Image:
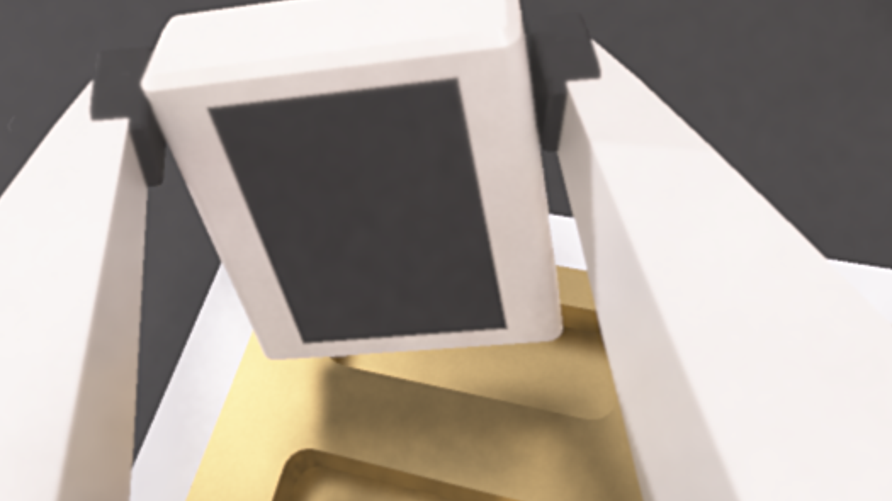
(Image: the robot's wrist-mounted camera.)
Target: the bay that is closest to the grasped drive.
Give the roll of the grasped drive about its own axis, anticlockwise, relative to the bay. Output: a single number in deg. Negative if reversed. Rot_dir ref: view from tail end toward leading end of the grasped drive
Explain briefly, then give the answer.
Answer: Across its leading end, its midline runs from (279,326) to (550,305)
Matched to the bay, that would run from (288,298) to (548,335)
So it's rolled about 15° anticlockwise
Answer: +15
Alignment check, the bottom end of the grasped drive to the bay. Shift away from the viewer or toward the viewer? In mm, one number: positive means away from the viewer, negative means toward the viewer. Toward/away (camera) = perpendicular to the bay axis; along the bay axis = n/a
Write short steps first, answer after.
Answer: Leading end at (411,315), bay at (472,338)
Gap along the axis ≈ 16.7 mm
Pushed straight in, it lands at (424,359)
Its miss has a component of 9.1 px toward the viewer
Scale that way ≈ 5.4 px/mm
Offset = 9.1 / 5.4 = 1.7 mm
Answer: +1.7
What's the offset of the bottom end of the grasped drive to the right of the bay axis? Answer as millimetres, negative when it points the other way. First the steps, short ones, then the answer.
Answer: Leading end at (411,315), bay at (472,338)
Gap along the axis ≈ 16.7 mm
Pushed straight in, it lands at (424,359)
Its miss has a component of 51.3 px to the left
Scale that way ≈ 5.75 px/mm
Offset = 51.3 / 5.75 = 8.9 mm
Answer: -8.9
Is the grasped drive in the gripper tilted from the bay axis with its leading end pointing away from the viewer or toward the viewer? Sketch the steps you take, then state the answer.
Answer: If it were straight, the grasped drive would be seen about 27° from end-on
It's seen about 40° from end-on
Its tail end leans 40 - 27 = 13° away from the viewer, so its leading end points toward the viewer
Answer: toward
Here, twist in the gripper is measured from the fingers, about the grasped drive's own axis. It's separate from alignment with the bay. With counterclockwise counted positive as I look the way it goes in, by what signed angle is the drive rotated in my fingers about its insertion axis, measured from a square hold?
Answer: -9°
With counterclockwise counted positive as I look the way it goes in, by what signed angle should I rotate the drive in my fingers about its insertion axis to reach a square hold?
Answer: 9°
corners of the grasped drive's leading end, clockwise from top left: (285,295), (548,273), (553,338), (273,358)
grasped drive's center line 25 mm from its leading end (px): (380,206)
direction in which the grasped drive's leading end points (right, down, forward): [0.20, 0.77, 0.60]
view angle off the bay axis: 25°
